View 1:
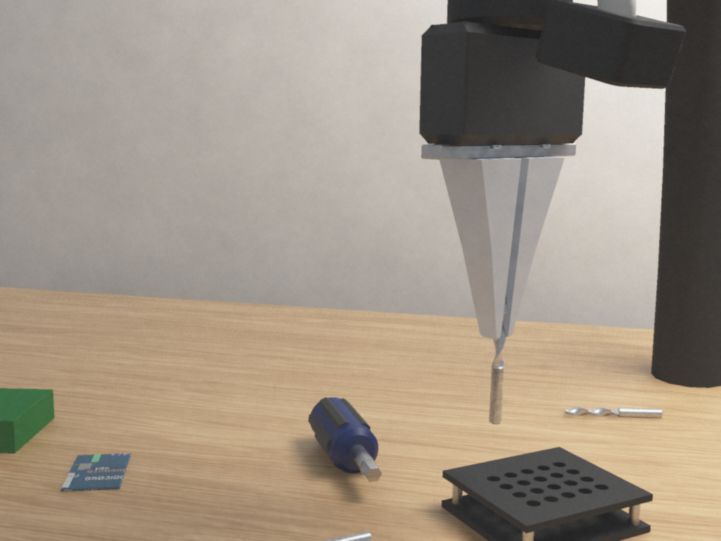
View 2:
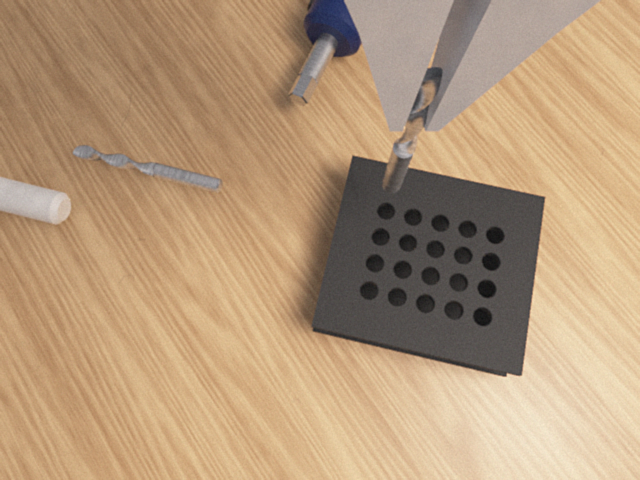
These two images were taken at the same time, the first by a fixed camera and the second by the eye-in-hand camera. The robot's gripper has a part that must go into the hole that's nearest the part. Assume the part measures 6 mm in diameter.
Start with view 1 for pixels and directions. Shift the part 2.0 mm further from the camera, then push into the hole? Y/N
Yes. It's already straight, so go ahead.
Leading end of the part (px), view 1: (495, 422)
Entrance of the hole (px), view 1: (493, 478)
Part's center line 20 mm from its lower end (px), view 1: (497, 382)
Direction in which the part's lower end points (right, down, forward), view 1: [-0.02, 0.98, 0.18]
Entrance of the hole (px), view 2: (386, 210)
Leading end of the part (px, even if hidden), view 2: (391, 184)
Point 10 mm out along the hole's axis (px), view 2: (389, 201)
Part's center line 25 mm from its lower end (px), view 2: (402, 151)
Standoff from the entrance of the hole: 28.9 mm
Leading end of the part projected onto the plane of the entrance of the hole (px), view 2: (381, 213)
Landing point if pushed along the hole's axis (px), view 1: (492, 480)
